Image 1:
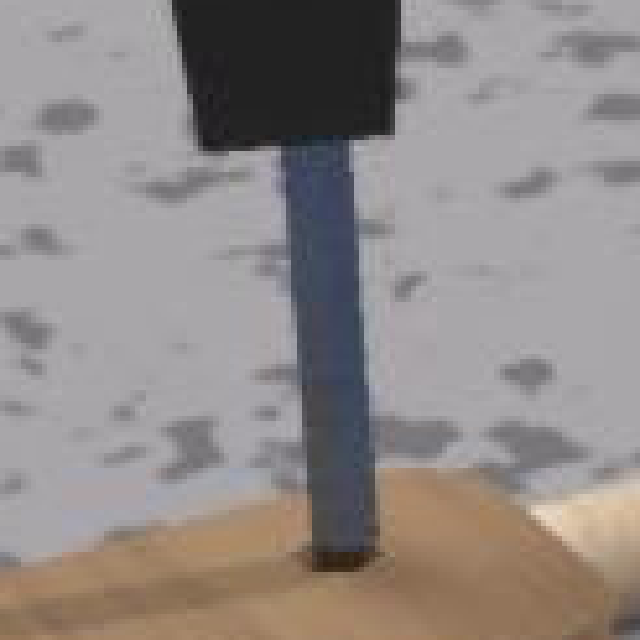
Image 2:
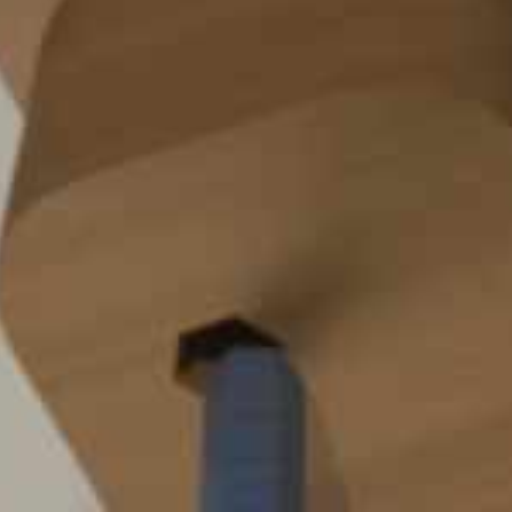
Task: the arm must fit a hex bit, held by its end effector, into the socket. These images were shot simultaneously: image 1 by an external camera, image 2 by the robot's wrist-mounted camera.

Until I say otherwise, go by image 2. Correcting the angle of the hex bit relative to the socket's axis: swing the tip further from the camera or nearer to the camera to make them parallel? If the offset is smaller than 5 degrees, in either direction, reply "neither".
neither
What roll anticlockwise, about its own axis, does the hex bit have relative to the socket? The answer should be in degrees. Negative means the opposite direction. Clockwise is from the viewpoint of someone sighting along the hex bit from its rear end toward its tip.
-22
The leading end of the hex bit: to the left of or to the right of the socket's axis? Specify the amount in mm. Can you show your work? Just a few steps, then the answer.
Tip at (255, 379), socket at (228, 362)
Gap along the axis ≈ 1.5 mm
Pushed straight in, it lands at (257, 353)
Its miss has a component of 27.9 px to the right
Scale that way ≈ 26.15 px/mm
Offset = 27.9 / 26.15 = 1.1 mm
=> Right, 1.1 mm
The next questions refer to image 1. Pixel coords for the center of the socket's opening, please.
(336, 554)
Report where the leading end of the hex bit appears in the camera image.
(345, 536)
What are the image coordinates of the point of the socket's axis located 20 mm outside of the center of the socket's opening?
(306, 184)
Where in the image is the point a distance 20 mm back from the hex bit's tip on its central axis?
(317, 172)
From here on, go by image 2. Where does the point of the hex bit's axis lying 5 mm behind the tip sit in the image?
(253, 472)
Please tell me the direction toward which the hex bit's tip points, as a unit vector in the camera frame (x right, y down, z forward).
[-0.06, -0.42, 0.91]
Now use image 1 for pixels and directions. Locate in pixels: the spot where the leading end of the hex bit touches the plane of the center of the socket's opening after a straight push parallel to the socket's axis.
(347, 563)
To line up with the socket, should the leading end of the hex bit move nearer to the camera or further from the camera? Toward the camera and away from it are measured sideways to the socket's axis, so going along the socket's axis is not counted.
Further
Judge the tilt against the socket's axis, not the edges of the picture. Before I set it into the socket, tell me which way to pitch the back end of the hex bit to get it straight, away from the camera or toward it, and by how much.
Away from the camera by 3°
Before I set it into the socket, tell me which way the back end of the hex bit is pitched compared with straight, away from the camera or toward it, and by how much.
Toward the camera by 3°
